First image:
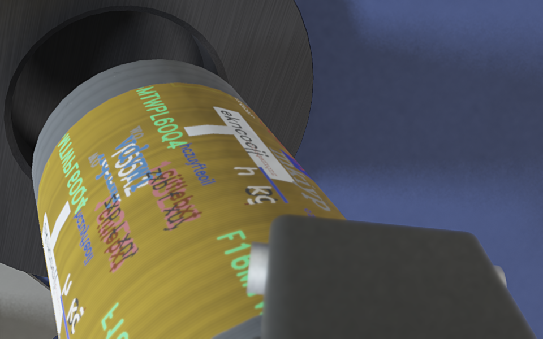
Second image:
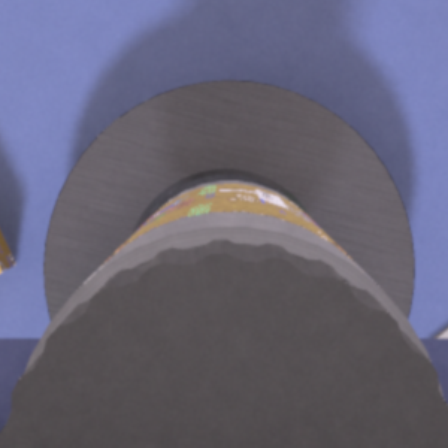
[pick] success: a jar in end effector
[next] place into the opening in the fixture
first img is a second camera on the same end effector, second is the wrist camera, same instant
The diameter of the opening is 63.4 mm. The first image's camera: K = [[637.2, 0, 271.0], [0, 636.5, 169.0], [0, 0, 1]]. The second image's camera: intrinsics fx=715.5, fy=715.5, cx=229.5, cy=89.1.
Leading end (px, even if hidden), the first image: (150, 163)
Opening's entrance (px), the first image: (125, 116)
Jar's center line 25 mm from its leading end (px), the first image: (174, 213)
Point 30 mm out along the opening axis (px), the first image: (150, 164)
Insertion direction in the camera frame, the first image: [-0.40, -0.49, 0.77]
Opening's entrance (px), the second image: (225, 270)
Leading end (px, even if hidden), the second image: (229, 283)
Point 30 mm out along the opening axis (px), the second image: (226, 286)
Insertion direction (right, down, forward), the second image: [-0.01, 0.10, 1.00]
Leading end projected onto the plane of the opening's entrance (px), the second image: (229, 268)
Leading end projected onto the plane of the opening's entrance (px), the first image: (127, 119)

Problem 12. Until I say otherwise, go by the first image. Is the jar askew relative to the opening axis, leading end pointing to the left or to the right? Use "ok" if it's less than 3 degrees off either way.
ok

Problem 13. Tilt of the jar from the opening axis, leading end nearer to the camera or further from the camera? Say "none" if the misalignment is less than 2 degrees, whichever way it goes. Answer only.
none

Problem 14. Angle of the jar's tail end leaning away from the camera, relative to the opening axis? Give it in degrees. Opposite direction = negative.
-1

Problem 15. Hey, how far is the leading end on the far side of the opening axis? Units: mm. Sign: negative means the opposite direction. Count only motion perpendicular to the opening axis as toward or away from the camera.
1.2

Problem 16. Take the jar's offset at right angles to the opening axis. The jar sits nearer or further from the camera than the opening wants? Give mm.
Further, 1.2 mm.

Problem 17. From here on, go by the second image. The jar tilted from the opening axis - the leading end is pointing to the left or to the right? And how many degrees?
1 degree right

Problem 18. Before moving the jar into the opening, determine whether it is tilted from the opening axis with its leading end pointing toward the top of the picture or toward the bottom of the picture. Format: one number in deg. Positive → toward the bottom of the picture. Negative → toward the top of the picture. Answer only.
-1
